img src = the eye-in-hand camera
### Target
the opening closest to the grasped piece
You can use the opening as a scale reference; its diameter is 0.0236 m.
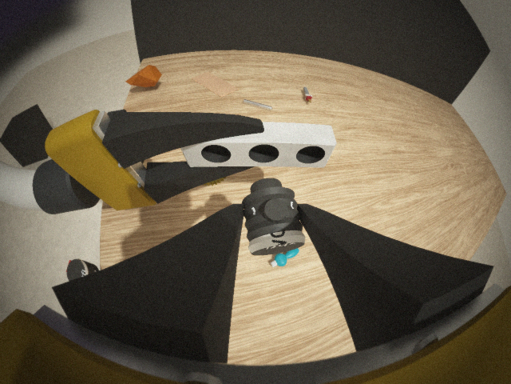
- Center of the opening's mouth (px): (263,154)
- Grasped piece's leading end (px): (265,185)
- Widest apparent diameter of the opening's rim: 30 px
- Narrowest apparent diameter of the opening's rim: 18 px
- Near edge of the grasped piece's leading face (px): (265,178)
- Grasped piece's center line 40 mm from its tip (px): (277,244)
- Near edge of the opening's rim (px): (263,144)
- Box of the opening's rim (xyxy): [248, 144, 279, 162]
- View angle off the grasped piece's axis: 63°
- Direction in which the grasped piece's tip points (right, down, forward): [-0.15, -0.89, 0.44]
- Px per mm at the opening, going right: 1.3
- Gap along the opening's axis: 30.6 mm
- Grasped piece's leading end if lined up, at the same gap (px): (264,189)
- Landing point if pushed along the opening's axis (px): (264,149)
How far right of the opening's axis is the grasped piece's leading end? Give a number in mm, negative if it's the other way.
0.7
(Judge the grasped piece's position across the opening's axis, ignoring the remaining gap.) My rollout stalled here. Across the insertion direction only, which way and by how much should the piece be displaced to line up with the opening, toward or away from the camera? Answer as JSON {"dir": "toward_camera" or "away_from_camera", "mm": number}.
{"dir": "away_from_camera", "mm": 5.6}
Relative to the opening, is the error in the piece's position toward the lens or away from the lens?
Toward the lens
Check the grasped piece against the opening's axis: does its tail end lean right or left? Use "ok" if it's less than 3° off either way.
Right
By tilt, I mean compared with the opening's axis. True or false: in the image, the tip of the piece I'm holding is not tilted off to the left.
False
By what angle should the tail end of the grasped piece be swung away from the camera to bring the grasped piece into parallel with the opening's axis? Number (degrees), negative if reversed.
-1
